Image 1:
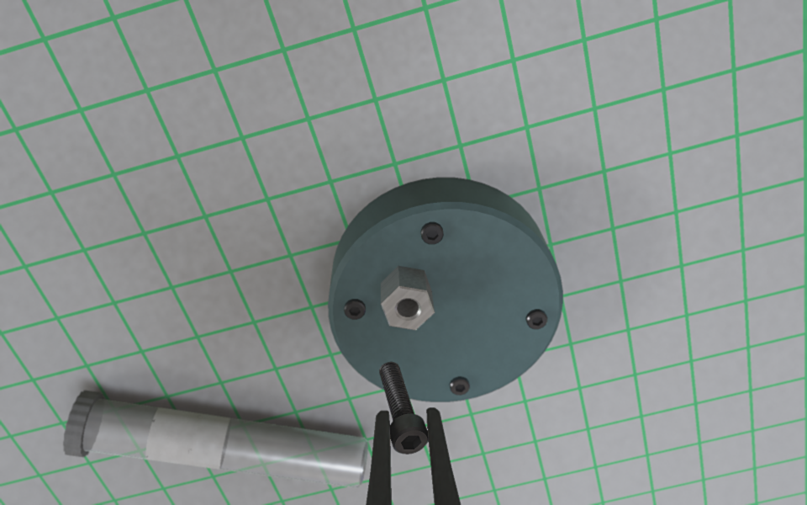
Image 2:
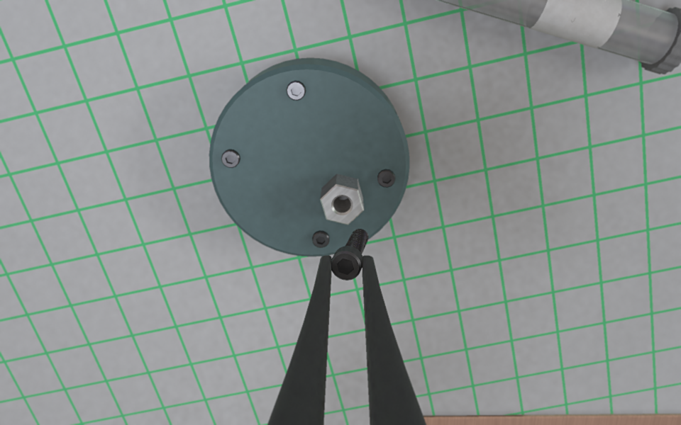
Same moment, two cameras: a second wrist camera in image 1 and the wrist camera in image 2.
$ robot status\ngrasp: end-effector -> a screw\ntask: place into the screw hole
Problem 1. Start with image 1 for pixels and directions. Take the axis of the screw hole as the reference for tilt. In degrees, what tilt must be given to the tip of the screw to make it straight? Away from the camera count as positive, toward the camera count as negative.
+5°
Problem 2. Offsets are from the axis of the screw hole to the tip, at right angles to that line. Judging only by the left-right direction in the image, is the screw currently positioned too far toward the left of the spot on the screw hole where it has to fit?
Yes
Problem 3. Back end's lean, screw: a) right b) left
a
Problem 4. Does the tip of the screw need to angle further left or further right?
Further right
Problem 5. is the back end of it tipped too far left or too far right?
right
